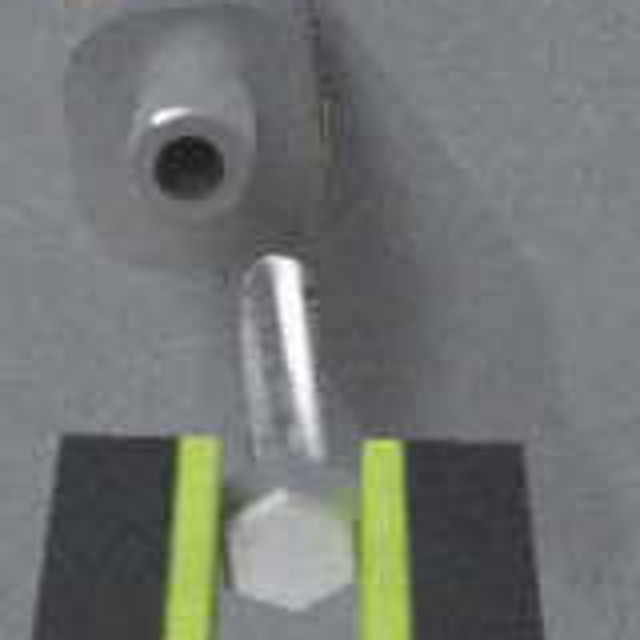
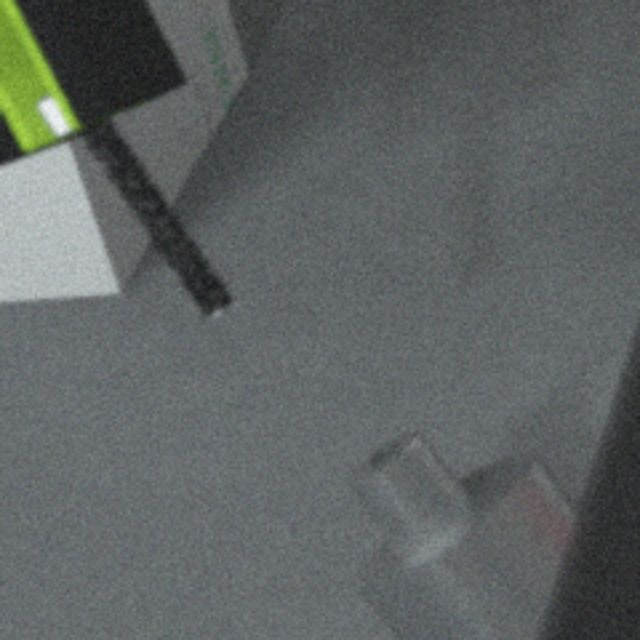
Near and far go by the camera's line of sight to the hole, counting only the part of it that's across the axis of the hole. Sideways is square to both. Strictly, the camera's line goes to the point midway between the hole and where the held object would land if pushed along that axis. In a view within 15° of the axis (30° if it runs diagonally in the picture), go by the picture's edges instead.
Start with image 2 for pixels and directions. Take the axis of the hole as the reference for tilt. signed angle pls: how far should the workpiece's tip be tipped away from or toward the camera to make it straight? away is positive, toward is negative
+5°
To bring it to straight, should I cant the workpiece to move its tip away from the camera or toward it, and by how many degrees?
Tip away from the camera, 5°
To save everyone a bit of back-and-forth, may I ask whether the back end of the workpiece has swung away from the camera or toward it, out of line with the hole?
Away
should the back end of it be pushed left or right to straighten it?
left
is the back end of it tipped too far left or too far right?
right
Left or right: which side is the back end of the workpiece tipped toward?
Right
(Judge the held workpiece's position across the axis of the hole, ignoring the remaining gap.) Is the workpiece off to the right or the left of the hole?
It's off to the left.
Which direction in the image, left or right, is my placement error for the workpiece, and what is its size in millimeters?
Left, 4.2 mm
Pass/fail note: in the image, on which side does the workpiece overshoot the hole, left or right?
Left
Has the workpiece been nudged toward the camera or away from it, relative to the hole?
Away from it
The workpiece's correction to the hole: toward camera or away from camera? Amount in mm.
Toward camera, 5.9 mm.
